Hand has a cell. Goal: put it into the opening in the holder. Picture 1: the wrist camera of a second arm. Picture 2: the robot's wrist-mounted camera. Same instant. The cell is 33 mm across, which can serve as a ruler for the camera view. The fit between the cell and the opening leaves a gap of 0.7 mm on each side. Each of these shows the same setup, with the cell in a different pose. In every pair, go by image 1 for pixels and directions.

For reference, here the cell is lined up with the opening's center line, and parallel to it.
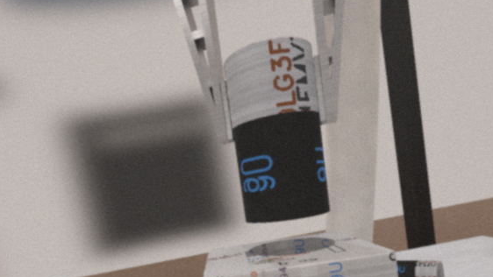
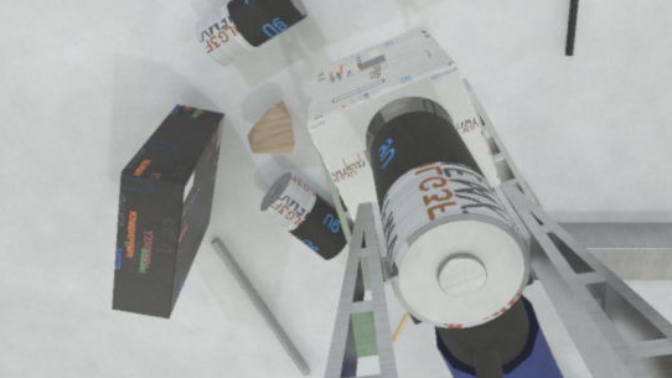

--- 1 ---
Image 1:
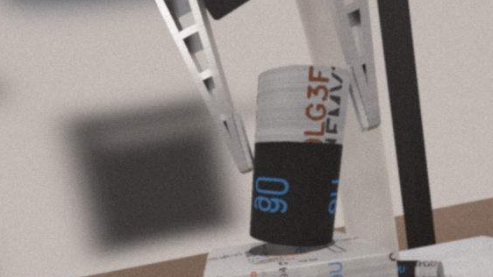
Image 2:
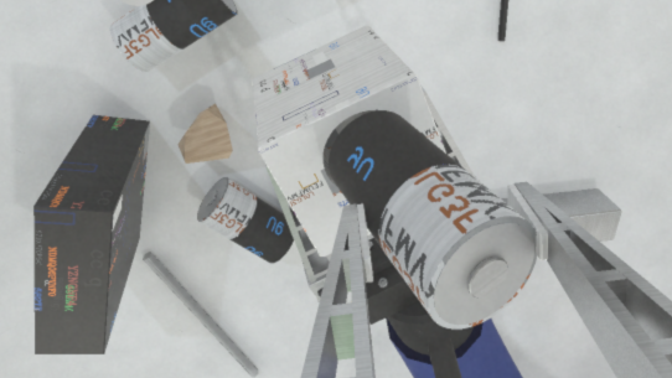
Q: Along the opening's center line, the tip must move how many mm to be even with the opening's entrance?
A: 3 mm
